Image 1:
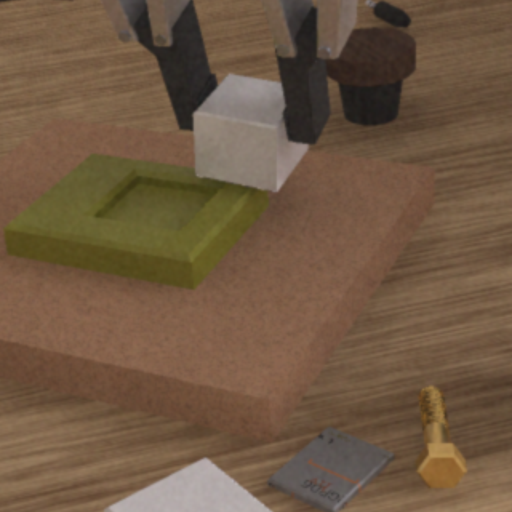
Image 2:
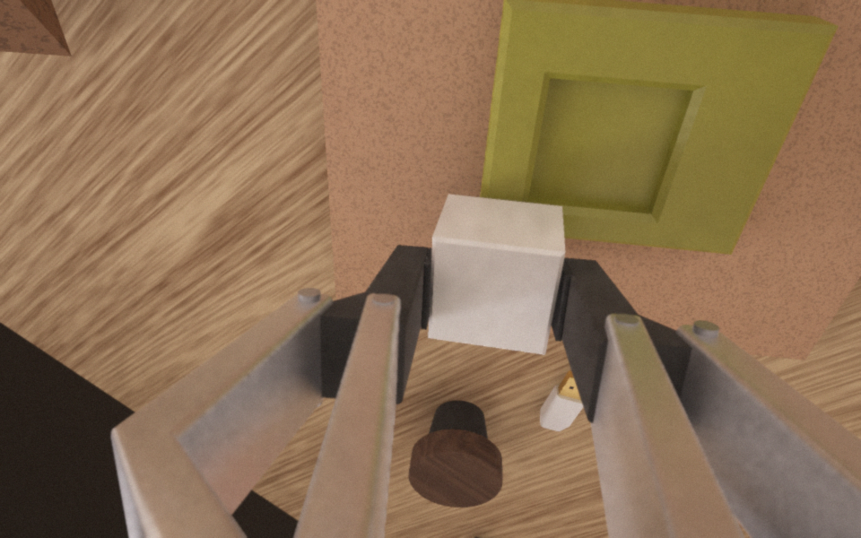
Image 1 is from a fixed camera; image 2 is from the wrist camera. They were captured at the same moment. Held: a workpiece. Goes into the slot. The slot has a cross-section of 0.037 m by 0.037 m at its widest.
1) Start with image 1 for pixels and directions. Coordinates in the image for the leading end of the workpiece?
[252, 163]
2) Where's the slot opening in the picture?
[156, 198]
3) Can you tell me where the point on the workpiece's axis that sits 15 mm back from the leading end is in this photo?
[252, 130]
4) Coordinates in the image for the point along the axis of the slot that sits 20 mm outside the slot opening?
[151, 150]
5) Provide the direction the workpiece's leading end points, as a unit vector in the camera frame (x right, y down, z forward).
[0.06, 0.85, 0.53]
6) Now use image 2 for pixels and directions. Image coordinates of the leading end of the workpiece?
[498, 247]
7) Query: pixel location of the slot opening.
[605, 153]
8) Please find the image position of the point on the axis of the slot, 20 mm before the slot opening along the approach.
[618, 186]
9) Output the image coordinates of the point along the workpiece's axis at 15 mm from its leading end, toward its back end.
[495, 273]
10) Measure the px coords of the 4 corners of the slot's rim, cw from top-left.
[550, 80], [696, 93], [652, 217], [527, 205]
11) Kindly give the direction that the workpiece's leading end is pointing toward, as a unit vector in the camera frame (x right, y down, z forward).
[0.17, -0.51, 0.84]
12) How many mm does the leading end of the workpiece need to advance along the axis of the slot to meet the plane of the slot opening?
2.6 mm
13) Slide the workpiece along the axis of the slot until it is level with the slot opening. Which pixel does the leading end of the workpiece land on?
[498, 243]
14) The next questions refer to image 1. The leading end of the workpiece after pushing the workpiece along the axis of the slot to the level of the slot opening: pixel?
[253, 169]
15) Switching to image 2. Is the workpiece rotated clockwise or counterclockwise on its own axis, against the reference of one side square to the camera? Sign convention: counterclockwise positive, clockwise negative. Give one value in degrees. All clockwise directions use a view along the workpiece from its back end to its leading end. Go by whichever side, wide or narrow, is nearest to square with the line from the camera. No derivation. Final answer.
1.3
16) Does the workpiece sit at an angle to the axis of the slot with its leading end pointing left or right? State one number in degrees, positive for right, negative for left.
3.3
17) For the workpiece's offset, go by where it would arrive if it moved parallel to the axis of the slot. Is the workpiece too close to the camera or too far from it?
Too far
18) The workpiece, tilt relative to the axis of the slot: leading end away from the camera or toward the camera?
Away
